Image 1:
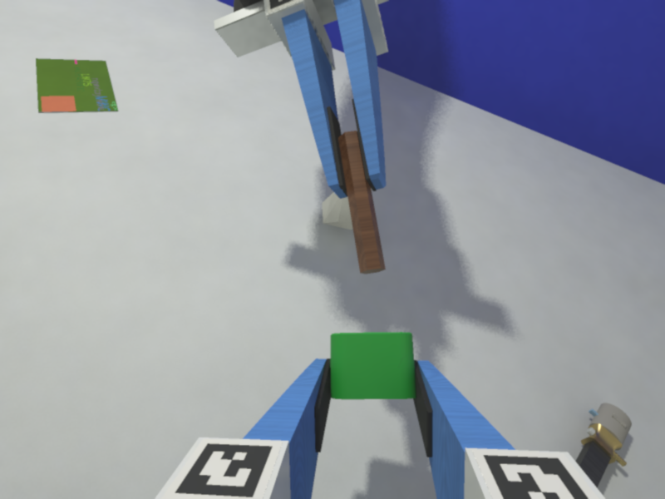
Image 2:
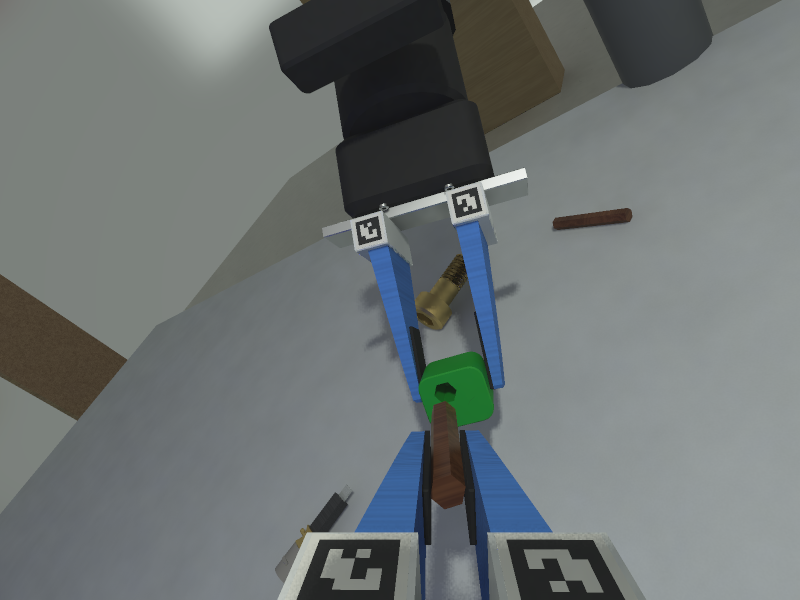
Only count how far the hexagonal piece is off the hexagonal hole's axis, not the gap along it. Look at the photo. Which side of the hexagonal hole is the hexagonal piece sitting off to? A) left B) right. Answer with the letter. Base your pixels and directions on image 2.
B
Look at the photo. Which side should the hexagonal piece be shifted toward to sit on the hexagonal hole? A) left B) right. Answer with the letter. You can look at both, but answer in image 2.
A
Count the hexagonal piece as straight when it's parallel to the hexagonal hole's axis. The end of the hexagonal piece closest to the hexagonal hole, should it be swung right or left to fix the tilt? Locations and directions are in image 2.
It should be swung right.
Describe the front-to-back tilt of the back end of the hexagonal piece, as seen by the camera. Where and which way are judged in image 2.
Leaning toward the camera
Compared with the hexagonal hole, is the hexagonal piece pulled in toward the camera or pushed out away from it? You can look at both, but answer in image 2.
Pulled in
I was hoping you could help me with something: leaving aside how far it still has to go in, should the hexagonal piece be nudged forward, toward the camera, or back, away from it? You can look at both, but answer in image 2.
back
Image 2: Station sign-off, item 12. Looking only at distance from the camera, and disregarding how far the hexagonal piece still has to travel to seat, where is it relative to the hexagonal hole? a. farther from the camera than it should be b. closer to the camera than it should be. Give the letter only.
b
